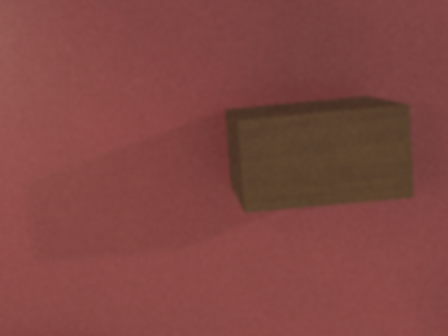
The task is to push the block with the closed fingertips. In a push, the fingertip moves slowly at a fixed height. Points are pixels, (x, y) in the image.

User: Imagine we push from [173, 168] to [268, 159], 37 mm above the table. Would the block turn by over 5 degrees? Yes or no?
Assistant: No
